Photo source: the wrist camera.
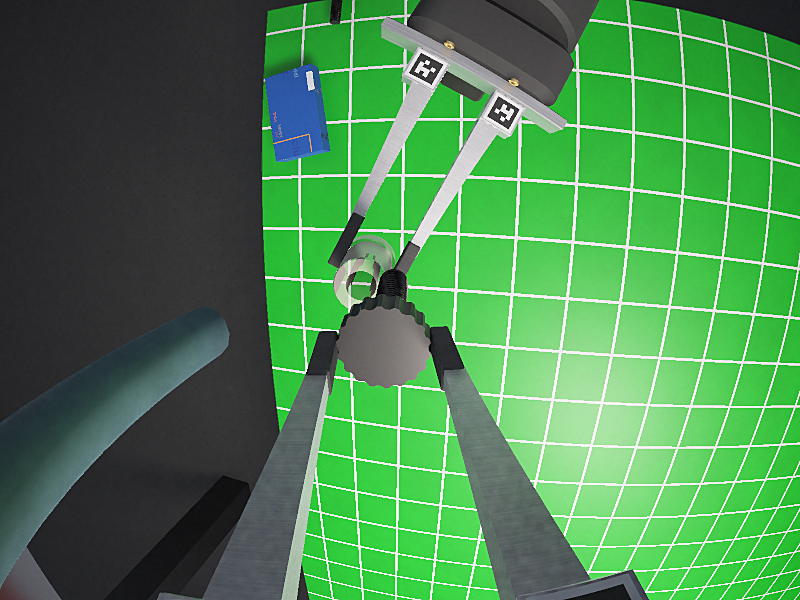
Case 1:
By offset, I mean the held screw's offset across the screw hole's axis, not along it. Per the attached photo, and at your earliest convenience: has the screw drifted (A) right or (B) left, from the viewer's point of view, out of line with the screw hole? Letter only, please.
A
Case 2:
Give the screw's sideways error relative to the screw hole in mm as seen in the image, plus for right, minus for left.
+12.9 mm
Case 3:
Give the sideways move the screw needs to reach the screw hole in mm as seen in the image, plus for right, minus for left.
-12.9 mm
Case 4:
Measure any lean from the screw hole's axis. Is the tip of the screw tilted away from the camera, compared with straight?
No
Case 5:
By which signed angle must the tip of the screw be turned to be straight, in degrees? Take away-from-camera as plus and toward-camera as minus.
+5°
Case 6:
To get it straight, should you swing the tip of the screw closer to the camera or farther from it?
farther
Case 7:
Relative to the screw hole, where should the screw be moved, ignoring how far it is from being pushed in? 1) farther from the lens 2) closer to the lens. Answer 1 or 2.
1
